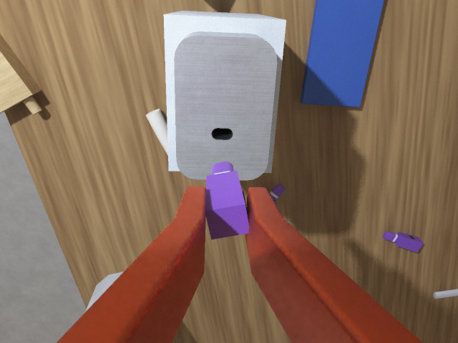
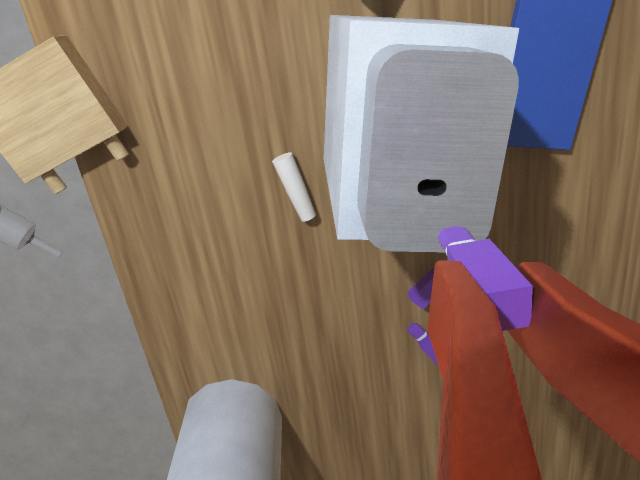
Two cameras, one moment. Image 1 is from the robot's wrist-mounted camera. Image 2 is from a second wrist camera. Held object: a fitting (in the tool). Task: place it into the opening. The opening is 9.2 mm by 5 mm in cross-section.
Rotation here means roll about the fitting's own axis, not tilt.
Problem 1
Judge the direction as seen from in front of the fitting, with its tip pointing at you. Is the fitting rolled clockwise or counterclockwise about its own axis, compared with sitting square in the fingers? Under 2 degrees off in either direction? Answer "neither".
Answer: Clockwise
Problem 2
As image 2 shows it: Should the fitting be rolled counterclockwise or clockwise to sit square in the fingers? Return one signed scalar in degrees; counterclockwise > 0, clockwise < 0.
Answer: -11.6
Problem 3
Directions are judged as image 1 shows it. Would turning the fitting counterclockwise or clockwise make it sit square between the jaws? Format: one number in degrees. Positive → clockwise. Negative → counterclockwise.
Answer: 11.6
